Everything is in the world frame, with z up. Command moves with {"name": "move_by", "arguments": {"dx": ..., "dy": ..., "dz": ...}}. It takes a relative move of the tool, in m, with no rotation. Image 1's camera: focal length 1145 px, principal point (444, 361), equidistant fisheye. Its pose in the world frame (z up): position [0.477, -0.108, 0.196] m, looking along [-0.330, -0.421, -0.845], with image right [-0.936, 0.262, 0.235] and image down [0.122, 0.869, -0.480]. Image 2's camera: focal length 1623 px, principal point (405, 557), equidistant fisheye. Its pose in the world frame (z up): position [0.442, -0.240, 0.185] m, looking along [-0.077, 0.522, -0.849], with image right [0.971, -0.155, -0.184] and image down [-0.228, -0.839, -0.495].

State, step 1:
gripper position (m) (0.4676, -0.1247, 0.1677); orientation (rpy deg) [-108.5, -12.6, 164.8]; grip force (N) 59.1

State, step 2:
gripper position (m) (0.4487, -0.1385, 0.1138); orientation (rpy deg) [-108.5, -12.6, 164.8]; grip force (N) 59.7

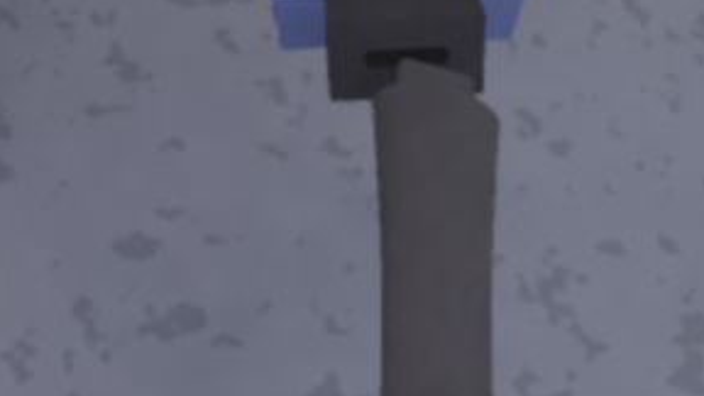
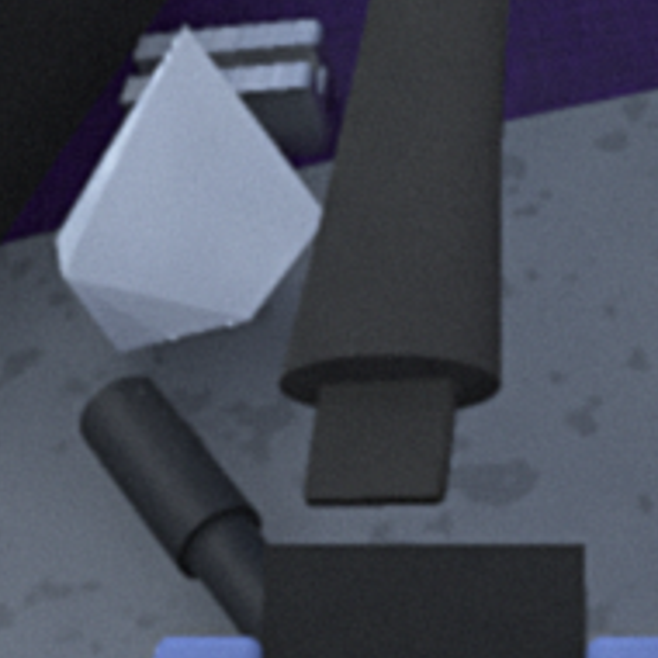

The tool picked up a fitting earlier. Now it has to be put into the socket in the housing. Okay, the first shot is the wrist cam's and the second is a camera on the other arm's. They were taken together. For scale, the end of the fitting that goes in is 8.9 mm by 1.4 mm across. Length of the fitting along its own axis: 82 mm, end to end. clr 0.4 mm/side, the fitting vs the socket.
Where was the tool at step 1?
(0.4676, -0.1247, 0.1677)

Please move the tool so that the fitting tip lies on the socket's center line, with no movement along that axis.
{"name": "move_by", "arguments": {"dx": 0.0028, "dy": -0.0005, "dz": -0.0005}}

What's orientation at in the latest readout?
[-108.5, -12.6, 164.8]
